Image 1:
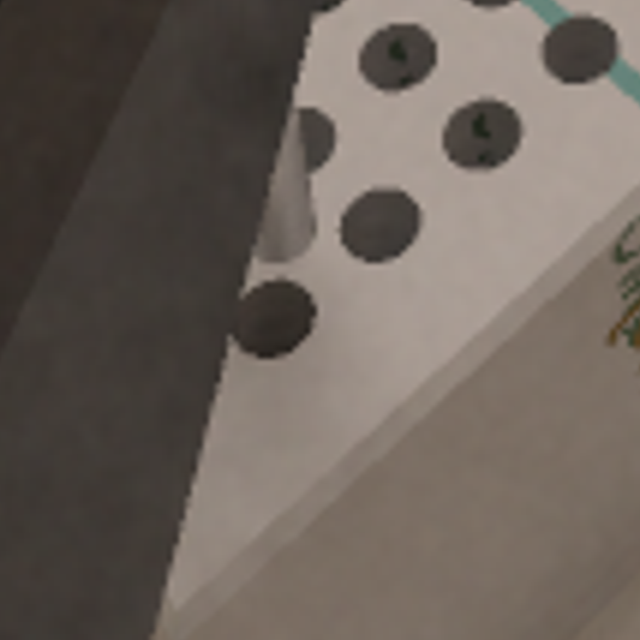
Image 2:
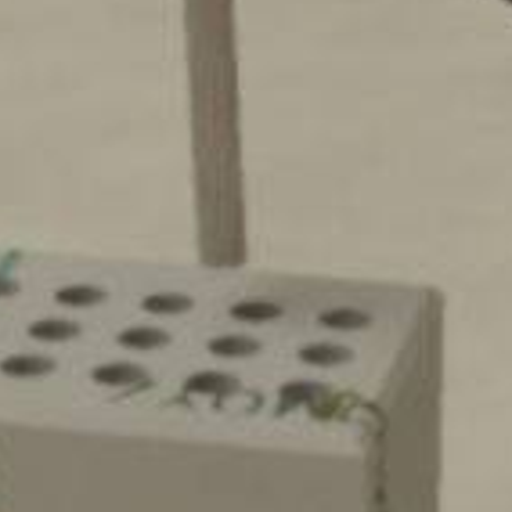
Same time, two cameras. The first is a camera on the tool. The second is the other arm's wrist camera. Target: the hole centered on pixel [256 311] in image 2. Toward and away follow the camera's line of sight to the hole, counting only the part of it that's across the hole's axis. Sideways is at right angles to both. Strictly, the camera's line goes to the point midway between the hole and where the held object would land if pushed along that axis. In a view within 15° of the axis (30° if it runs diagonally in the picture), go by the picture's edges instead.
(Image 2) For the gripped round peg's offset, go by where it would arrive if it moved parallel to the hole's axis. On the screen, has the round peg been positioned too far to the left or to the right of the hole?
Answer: It has been positioned too far to the left.

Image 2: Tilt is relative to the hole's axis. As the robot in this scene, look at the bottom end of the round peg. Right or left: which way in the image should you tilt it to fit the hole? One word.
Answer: left

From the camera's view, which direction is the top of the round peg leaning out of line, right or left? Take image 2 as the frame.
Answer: Left

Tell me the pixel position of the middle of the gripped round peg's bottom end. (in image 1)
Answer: [279, 229]

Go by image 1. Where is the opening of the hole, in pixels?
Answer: [273, 318]

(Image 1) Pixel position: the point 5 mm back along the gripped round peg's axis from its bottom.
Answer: [272, 192]

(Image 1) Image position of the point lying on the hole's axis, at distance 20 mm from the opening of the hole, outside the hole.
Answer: [220, 170]

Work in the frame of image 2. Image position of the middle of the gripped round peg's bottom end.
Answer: [222, 261]

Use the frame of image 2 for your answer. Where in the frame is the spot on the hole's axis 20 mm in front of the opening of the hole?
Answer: [254, 125]

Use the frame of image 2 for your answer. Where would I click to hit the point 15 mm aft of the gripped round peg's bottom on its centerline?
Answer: [214, 118]

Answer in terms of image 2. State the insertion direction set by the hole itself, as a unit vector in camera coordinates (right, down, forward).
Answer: [-0.03, 0.88, 0.47]

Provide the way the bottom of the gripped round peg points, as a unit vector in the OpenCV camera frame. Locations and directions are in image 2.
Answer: [0.01, 0.91, 0.42]

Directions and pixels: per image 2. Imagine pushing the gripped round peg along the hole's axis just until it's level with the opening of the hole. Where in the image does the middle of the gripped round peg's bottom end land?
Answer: [223, 315]

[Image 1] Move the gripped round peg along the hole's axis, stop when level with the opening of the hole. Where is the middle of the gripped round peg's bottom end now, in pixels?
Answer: [293, 271]
